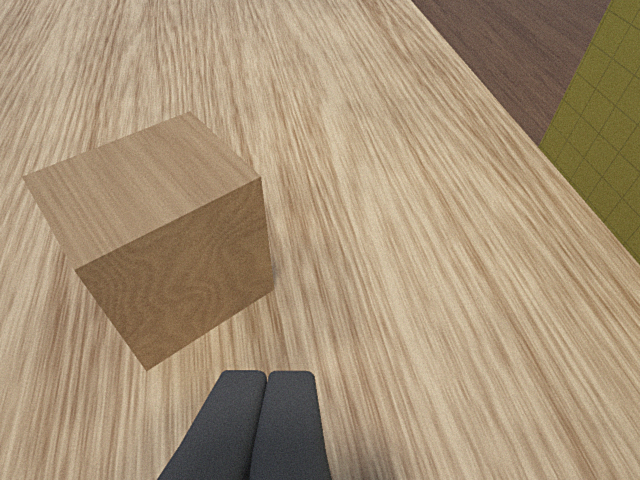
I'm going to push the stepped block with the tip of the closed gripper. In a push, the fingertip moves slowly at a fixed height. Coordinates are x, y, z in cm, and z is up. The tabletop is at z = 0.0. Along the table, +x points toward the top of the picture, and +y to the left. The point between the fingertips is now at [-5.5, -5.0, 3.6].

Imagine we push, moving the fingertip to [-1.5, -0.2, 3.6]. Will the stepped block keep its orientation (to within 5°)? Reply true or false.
false

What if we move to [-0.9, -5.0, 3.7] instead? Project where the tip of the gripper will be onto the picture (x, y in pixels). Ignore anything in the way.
[278, 245]

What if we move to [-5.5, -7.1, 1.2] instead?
[354, 445]

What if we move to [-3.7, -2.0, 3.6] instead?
[148, 337]
